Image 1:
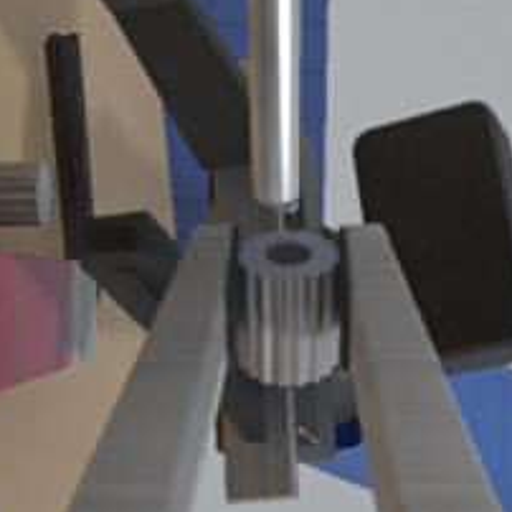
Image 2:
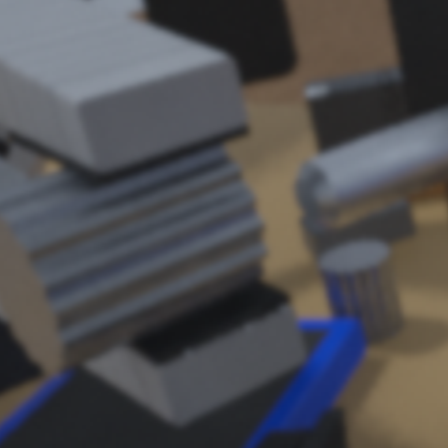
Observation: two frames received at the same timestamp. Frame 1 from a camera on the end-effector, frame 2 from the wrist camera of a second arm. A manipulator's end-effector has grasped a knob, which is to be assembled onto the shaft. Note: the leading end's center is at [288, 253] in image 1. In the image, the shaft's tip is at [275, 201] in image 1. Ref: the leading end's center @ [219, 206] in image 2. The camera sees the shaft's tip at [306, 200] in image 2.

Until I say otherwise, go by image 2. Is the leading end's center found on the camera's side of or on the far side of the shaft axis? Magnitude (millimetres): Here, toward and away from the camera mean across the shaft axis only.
far side, 1.4 mm
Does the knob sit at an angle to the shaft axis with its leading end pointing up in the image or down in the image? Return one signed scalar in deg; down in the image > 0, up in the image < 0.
-1
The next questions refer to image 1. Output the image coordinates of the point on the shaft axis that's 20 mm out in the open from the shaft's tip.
[276, 312]
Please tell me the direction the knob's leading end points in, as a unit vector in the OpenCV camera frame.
[0.00, -0.90, -0.43]
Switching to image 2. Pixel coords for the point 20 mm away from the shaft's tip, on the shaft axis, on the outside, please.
[116, 277]
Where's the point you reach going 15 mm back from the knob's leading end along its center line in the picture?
[68, 267]
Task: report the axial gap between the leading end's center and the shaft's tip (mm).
8.1 mm
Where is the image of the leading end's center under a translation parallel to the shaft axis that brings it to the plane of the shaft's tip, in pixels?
[291, 178]
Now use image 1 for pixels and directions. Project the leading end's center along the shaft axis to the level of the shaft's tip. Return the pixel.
[288, 207]
